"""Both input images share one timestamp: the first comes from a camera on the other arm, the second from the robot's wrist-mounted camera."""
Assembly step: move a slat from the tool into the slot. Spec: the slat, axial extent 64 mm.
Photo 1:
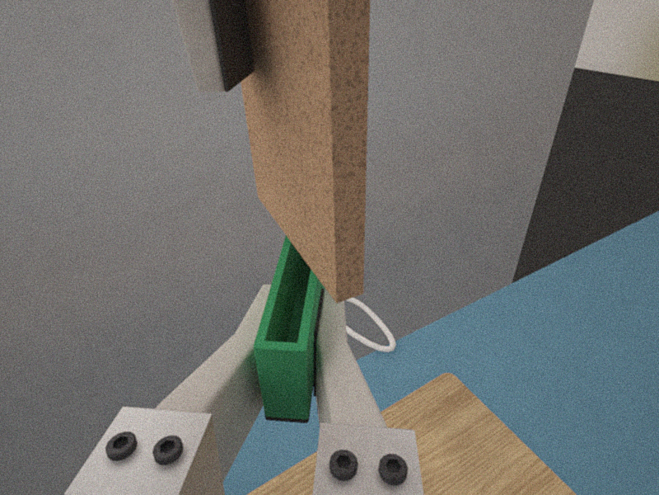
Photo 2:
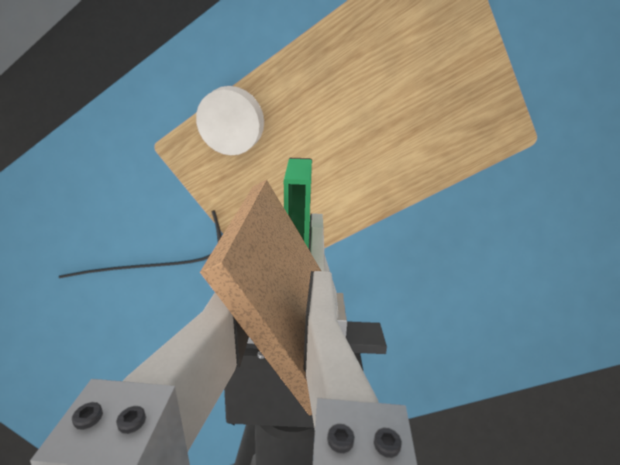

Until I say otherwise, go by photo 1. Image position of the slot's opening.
[299, 257]

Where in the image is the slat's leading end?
[300, 236]

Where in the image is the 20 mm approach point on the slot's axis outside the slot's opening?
[297, 192]

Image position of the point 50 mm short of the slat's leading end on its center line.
[282, 34]

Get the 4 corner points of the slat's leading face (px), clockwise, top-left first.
[258, 197], [277, 193], [363, 294], [336, 304]

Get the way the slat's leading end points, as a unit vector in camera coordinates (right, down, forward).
[0.03, 0.83, 0.56]

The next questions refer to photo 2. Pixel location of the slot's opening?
[296, 245]

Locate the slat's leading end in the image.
[294, 240]

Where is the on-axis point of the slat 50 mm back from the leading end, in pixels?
[278, 315]

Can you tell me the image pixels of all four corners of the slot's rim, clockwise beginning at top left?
[288, 183], [305, 184], [302, 297], [287, 296]

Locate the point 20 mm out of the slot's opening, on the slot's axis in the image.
[293, 271]

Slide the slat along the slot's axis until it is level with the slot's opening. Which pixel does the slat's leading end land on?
[295, 236]

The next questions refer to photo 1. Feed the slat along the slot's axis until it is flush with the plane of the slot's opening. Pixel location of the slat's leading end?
[300, 246]

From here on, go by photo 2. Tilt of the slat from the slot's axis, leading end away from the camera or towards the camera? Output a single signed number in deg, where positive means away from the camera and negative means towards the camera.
2

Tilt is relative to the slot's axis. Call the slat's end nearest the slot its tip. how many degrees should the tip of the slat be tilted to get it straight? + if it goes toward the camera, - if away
+2°

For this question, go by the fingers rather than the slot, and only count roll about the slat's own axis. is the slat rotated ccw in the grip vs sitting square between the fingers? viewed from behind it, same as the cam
yes

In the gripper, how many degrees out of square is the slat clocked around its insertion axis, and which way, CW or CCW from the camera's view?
30° CCW

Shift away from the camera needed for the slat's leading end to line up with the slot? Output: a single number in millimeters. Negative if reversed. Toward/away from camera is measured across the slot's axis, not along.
4.8

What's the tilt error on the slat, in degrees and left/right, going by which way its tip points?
3° right

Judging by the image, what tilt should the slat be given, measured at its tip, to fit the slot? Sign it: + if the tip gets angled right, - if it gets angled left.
-3°

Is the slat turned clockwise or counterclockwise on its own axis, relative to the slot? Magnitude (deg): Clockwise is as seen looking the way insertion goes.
Counterclockwise, 30°

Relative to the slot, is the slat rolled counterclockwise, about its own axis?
Yes

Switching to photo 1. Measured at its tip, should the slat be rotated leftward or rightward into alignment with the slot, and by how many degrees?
Leftward, 2°

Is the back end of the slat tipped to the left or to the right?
left

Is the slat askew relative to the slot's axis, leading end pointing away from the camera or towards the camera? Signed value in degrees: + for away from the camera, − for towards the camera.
-3

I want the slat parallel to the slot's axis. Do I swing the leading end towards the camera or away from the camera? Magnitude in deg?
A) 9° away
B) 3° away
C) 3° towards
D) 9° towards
B
